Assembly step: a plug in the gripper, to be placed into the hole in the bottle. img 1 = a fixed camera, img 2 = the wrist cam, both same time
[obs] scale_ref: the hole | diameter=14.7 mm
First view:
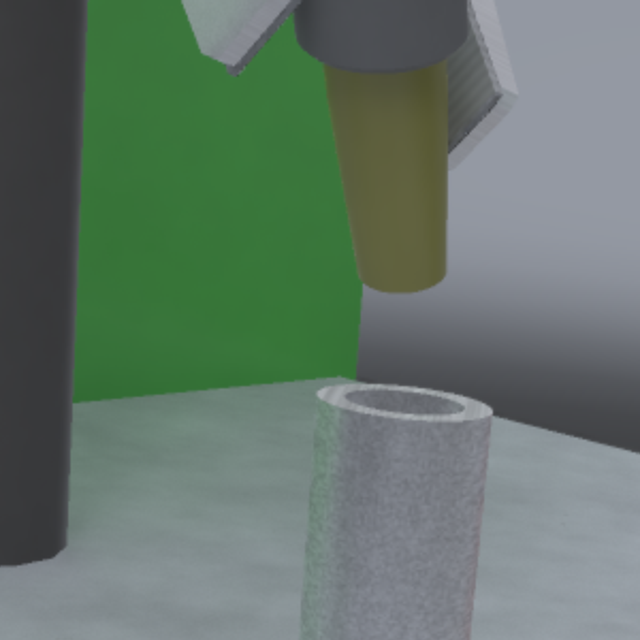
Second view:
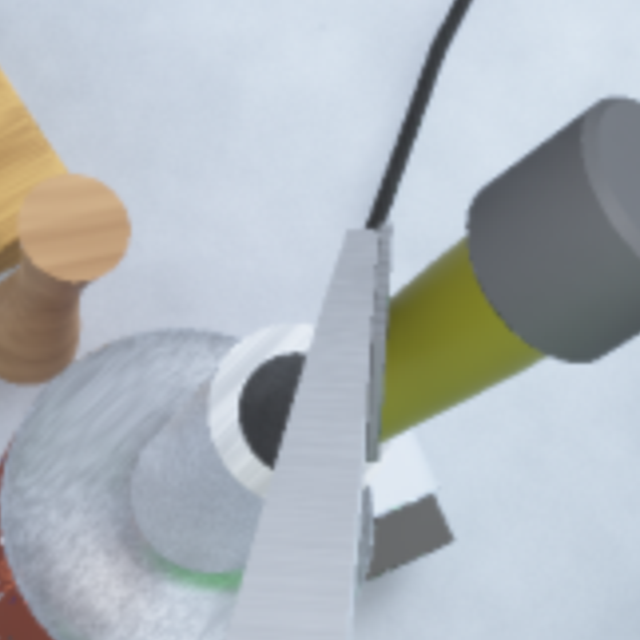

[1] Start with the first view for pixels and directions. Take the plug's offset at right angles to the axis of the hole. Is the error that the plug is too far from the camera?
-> Yes
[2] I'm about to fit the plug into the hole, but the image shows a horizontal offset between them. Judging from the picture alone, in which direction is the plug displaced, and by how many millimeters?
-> Left, 2 mm.
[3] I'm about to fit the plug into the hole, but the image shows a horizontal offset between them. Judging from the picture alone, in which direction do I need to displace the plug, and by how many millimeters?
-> Right, 2 mm.
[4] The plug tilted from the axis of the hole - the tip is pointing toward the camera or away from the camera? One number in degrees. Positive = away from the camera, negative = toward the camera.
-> 23
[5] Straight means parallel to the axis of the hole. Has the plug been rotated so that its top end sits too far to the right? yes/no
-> no
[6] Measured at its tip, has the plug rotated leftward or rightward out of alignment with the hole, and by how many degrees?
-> Rightward, 8°
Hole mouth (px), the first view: (405, 402)
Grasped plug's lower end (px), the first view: (402, 270)
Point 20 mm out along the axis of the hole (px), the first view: (419, 239)
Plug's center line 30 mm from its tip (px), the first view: (383, 38)
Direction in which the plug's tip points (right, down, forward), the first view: [-0.04, 0.76, 0.65]
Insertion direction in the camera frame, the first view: [-0.13, 0.95, 0.28]
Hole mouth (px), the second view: (302, 415)
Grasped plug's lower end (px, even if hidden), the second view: (342, 405)
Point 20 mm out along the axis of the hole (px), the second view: (355, 368)
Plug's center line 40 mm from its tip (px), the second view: (616, 222)
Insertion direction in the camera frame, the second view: [-0.29, 0.41, 0.87]
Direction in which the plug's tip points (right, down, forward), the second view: [-0.60, 0.52, 0.60]
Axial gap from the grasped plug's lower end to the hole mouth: 16 mm
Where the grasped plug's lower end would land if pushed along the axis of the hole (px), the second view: (301, 439)
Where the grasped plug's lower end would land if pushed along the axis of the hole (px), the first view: (391, 397)
